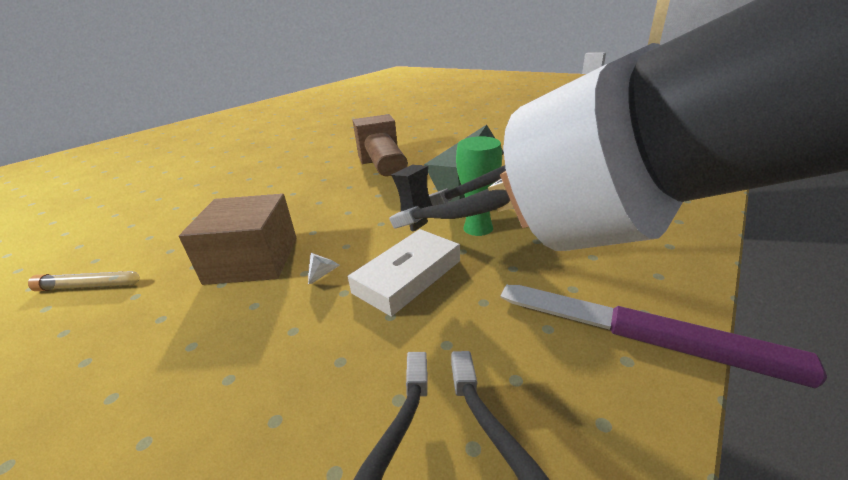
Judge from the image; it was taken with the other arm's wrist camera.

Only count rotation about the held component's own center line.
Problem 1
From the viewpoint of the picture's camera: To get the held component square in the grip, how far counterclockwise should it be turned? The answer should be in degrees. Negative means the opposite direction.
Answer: -4

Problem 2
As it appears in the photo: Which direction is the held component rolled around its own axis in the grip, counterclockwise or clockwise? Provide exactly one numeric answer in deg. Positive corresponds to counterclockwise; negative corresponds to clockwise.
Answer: 4
